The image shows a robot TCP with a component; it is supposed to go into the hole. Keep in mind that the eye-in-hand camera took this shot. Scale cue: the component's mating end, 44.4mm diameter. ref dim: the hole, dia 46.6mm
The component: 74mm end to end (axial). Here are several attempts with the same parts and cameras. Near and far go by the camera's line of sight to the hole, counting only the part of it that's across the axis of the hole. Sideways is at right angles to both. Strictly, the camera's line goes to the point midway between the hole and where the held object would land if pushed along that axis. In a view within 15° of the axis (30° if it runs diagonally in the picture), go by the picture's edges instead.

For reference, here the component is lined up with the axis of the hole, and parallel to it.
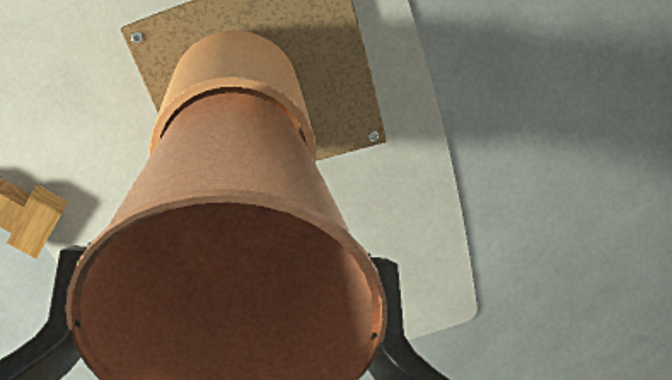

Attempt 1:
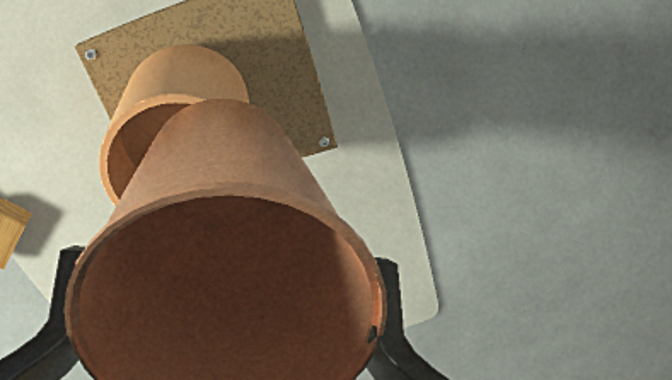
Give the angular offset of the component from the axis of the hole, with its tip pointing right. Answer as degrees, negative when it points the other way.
0
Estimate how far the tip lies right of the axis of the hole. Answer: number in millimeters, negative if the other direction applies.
13.8
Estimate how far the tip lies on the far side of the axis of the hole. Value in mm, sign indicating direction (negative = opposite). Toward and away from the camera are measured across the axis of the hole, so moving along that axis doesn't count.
-5.6
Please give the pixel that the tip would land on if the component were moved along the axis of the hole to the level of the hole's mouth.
[221, 156]

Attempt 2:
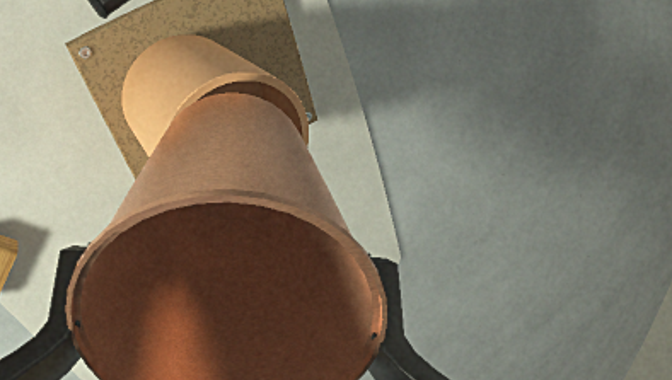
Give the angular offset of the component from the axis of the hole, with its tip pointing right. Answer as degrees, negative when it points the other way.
18
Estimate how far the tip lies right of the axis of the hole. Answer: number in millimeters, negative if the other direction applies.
-4.1
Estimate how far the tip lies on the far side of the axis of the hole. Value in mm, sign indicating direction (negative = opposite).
-4.3
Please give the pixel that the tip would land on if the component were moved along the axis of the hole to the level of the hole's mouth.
[222, 150]
